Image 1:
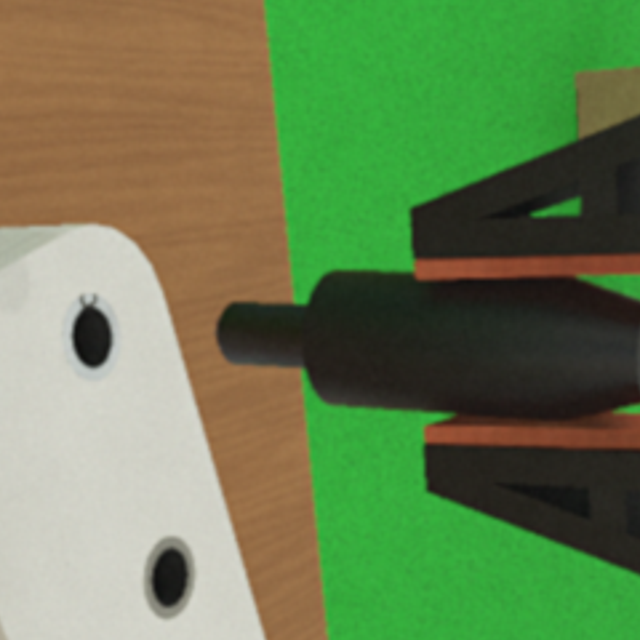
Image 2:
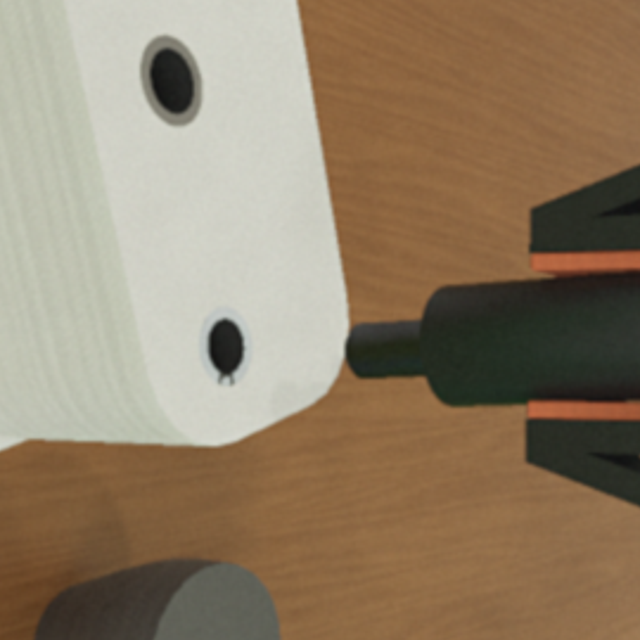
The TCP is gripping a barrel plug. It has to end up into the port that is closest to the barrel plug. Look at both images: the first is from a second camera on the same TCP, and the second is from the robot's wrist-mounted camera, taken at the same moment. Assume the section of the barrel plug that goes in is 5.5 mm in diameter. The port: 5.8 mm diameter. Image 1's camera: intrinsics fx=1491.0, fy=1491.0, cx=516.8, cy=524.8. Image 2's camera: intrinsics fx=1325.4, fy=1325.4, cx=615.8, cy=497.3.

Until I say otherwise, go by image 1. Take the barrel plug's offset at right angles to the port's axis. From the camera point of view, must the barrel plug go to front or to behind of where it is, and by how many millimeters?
To behind, 0.6 mm
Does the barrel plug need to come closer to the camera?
No.
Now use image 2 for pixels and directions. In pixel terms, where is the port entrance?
(226, 346)
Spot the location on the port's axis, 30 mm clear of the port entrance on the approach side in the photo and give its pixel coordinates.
(483, 347)
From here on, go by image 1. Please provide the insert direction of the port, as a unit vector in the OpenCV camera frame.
[-0.91, -0.05, 0.40]
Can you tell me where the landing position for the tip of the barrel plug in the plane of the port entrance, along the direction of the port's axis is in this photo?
(87, 333)
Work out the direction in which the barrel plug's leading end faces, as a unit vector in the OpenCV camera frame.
[-0.92, -0.09, 0.39]
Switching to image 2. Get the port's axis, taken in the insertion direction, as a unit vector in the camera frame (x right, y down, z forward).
[-0.91, -0.05, 0.40]
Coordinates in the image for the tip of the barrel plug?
(355, 351)
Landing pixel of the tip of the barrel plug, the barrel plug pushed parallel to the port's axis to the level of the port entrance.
(229, 351)
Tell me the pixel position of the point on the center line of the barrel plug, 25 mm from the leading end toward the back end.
(586, 339)
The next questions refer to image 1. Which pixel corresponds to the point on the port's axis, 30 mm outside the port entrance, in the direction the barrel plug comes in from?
(379, 336)
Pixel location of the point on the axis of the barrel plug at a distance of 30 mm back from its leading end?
(546, 348)
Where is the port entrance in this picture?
(92, 337)
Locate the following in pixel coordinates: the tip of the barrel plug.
(228, 332)
